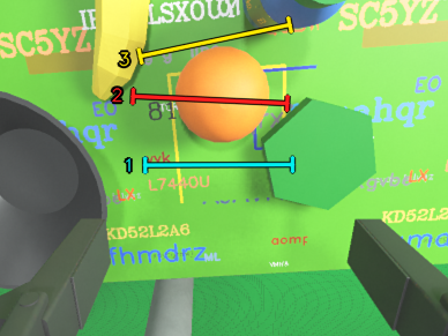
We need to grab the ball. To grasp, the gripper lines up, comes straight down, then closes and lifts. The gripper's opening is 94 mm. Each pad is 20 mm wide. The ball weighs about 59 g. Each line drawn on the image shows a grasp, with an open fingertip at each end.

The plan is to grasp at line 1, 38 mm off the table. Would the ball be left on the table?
Yes
